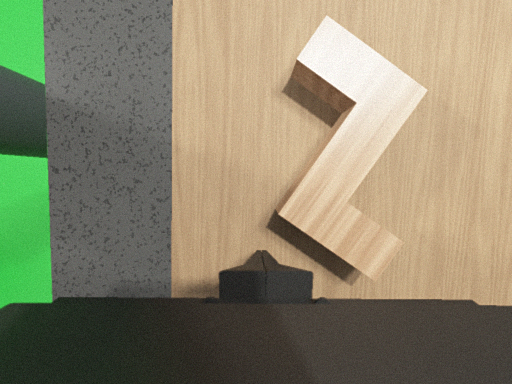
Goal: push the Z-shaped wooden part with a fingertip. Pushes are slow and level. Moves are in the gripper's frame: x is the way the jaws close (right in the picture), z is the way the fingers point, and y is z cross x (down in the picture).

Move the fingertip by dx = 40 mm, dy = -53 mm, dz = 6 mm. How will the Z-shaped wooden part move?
It slides along with almost no turn.
